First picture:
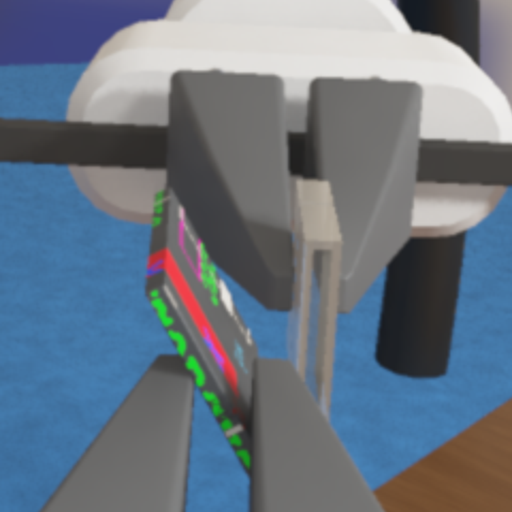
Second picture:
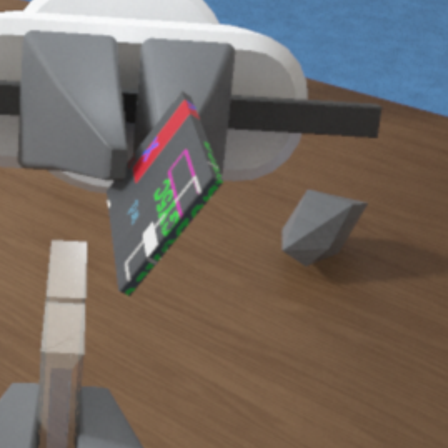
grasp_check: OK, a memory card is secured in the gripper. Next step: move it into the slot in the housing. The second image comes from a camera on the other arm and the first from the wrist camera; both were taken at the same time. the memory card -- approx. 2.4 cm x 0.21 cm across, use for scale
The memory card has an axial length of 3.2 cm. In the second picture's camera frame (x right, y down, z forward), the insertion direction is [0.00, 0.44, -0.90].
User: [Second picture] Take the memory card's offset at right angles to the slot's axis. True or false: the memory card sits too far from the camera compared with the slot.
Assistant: False

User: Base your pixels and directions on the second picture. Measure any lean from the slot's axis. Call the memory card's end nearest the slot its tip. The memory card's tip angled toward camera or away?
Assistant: away

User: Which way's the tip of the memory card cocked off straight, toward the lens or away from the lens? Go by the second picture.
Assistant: Away

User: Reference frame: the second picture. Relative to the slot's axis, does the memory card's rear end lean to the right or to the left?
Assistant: Left

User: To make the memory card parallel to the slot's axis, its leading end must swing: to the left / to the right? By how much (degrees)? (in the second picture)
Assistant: 3 degrees left

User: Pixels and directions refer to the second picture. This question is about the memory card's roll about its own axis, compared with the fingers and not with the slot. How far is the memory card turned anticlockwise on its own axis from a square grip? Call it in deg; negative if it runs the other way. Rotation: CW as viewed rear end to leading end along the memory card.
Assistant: 30

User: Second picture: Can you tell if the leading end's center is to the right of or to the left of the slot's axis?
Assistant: Right

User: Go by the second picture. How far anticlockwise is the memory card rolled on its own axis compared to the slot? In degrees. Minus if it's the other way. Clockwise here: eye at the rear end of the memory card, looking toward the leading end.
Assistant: 30
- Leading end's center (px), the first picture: [207, 270]
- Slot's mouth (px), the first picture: [316, 334]
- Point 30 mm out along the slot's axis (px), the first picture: [333, 464]
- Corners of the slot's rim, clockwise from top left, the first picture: [313, 249], [332, 250], [320, 417], [302, 416]
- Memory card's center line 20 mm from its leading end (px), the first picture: [210, 339]
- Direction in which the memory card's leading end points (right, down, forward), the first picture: [-0.06, -0.18, 0.98]
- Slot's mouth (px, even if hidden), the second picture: [64, 319]
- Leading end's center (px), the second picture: [169, 239]
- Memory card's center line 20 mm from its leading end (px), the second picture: [154, 175]
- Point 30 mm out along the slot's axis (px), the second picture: [70, 220]
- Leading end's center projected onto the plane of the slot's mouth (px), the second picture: [172, 261]
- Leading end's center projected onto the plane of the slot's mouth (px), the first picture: [208, 251]

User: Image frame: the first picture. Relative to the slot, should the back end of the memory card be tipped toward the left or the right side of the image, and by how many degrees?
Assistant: Toward the left side, 3 degrees

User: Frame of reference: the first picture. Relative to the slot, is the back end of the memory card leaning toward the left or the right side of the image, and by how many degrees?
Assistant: Toward the right side, 3 degrees

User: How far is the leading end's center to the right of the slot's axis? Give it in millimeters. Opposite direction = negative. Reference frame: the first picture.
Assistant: -14.0

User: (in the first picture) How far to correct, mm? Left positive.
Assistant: -14.0 mm
